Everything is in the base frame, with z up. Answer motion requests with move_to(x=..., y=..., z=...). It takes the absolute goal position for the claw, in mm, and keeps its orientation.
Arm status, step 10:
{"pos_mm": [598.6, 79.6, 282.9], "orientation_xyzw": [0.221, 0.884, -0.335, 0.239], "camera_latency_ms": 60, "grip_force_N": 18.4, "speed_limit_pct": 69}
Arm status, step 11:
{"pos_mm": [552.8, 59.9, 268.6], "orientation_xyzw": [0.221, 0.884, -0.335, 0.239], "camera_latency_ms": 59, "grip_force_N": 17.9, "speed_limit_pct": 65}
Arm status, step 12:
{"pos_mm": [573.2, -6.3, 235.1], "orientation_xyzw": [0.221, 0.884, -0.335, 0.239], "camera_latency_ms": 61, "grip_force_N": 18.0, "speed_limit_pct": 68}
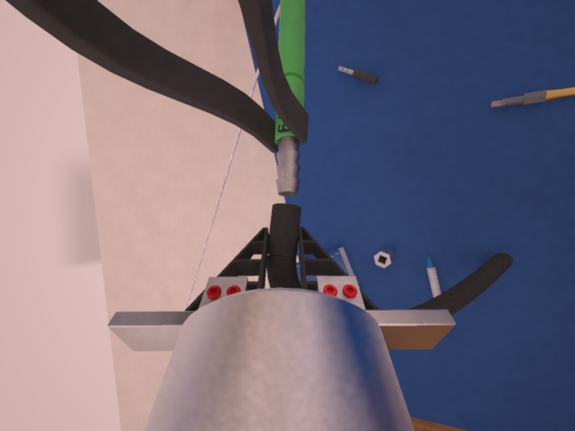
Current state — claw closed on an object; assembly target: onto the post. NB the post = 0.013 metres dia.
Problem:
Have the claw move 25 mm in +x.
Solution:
move_to(x=598.2, y=-6.3, z=235.1)
